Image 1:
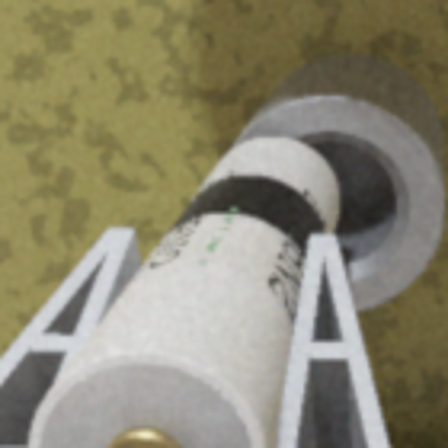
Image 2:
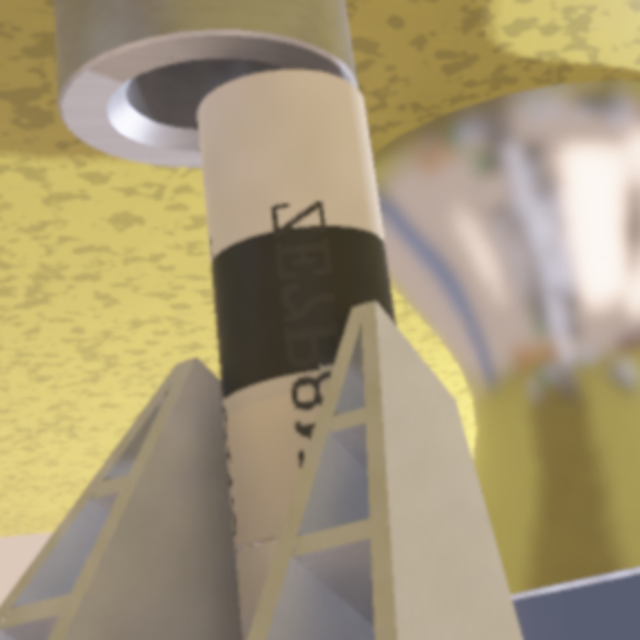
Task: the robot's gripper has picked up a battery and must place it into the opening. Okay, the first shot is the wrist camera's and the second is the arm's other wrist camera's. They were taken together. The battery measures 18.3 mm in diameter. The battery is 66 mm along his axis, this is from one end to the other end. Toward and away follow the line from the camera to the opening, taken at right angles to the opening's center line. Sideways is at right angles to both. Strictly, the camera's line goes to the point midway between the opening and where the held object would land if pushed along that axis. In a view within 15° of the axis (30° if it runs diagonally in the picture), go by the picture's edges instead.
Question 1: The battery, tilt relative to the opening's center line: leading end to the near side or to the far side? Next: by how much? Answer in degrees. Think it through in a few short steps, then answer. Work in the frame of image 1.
If it were straight, the battery would be seen about 20° from end-on
It's seen about 20° from end-on
Its tail end leans 20 - 20 = 0°
So: 0 degrees
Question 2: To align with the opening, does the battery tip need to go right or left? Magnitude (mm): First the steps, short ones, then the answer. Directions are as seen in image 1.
Leading end at [274, 199], opening at [330, 208]
Gap along the axis ≈ 1.9 mm
Pushed straight in, it lands at [276, 195]
Its miss has a component of 55.2 px left
Scale that way ≈ 7.08 px/mm
Offset = 55.2 / 7.08 = 7.8 mm
So: right, 7.8 mm
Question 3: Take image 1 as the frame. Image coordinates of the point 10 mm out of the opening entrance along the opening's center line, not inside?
[323, 232]
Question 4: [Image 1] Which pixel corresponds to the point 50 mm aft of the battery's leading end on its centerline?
[191, 369]
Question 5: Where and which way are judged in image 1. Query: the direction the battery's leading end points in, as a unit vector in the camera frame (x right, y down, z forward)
[-0.02, -0.21, 0.98]
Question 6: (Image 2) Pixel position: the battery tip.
[281, 107]
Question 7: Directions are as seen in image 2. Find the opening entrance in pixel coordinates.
[214, 108]
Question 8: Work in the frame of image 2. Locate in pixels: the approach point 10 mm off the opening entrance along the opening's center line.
[222, 188]
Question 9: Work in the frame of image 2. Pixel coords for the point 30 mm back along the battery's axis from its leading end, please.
[312, 364]
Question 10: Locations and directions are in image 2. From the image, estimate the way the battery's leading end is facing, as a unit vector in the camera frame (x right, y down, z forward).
[-0.20, -0.91, 0.36]
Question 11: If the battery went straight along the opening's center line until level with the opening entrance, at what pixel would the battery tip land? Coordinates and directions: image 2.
[279, 92]
